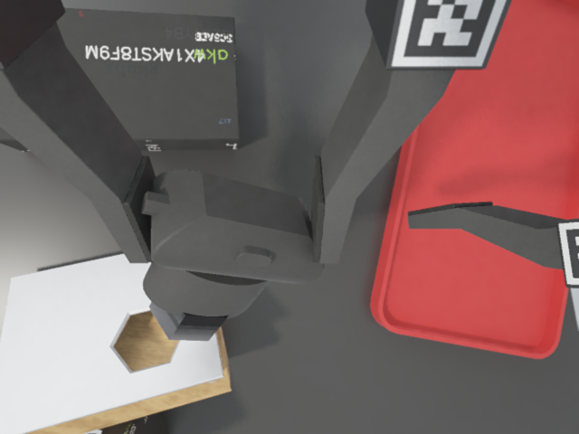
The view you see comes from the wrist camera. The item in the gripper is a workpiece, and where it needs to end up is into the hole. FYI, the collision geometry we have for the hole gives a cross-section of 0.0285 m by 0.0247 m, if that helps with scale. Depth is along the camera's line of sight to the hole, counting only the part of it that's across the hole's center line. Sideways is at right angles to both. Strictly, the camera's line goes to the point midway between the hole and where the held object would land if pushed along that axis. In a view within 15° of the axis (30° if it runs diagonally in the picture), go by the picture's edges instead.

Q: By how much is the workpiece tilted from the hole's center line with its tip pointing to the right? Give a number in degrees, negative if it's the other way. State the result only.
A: -28
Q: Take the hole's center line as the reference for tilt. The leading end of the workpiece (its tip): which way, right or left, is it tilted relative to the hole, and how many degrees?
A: Left, 28°
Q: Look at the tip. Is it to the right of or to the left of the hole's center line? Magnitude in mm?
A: Right, 16.4 mm
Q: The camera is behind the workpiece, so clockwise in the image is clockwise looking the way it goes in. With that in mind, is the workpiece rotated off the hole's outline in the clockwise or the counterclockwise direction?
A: It's rotated off in the clockwise direction.
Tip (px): [186, 311]
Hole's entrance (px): [148, 336]
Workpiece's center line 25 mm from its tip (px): [211, 273]
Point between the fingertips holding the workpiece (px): [237, 237]
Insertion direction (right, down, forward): [-0.02, 0.62, 0.79]
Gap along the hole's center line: 22.0 mm
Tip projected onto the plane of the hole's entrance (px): [196, 334]
